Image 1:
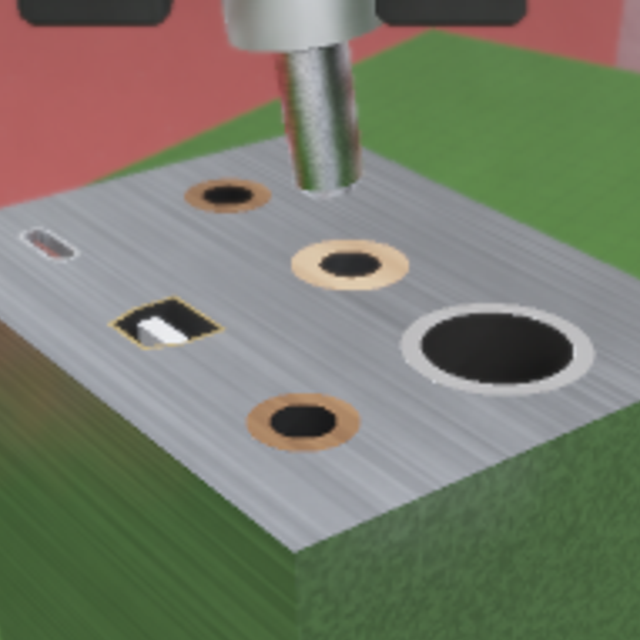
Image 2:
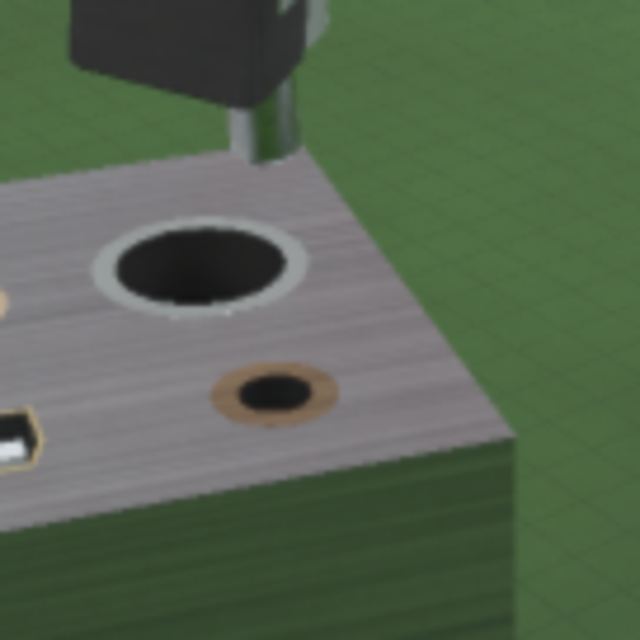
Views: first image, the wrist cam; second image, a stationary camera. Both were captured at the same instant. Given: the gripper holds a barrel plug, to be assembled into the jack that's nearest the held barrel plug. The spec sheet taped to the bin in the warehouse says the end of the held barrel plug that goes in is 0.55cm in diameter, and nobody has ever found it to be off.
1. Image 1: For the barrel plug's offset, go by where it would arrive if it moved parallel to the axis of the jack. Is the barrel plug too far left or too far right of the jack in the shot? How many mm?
Right, 2.6 mm
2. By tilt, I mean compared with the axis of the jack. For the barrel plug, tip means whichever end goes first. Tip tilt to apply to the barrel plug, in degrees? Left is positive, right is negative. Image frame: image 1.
+8°
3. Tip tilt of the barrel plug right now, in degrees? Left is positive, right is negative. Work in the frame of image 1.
-8°
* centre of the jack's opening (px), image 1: x=303, y=421
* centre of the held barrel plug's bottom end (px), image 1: x=330, y=189
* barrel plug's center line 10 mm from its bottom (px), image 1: x=310, y=43
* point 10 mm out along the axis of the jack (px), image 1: x=300, y=311
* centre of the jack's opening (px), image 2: x=275, y=393
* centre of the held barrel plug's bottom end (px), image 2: x=268, y=152
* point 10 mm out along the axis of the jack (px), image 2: x=270, y=279
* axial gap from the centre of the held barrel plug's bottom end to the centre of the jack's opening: 19.4 mm
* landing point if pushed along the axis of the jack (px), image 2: x=276, y=376
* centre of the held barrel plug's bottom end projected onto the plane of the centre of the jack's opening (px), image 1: x=333, y=416
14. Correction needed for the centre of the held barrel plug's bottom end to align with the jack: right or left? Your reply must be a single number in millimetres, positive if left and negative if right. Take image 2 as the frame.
0.1
